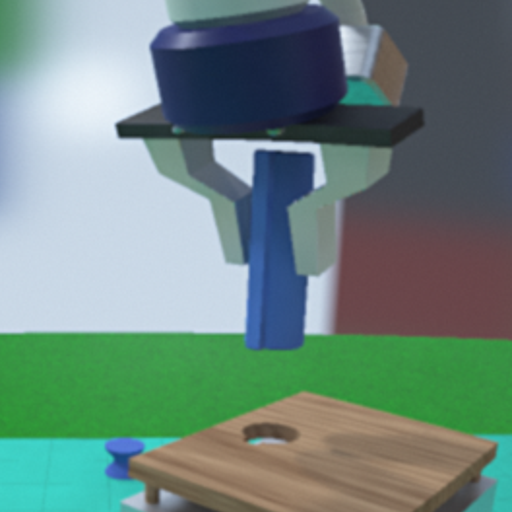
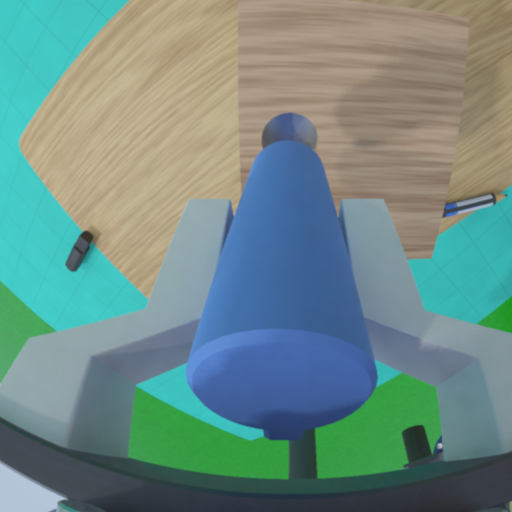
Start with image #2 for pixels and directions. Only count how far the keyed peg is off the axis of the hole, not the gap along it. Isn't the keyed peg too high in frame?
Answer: No
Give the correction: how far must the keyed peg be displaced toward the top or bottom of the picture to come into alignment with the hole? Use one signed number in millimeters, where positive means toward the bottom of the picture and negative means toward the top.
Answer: -1.6 mm
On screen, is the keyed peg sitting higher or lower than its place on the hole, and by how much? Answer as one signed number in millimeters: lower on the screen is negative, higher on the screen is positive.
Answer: -1.6 mm
